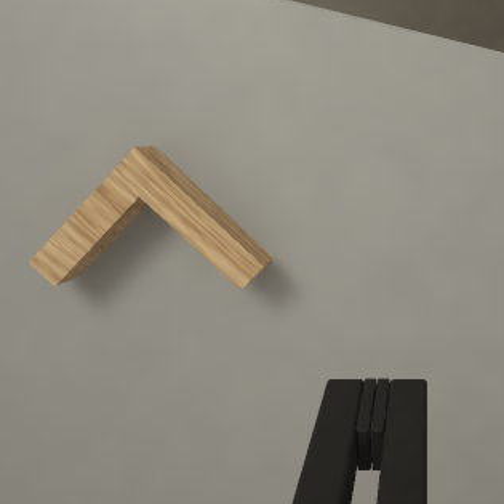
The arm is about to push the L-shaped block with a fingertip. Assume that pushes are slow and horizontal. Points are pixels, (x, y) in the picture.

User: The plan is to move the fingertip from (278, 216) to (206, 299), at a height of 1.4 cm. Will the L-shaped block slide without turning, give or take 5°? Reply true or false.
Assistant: false
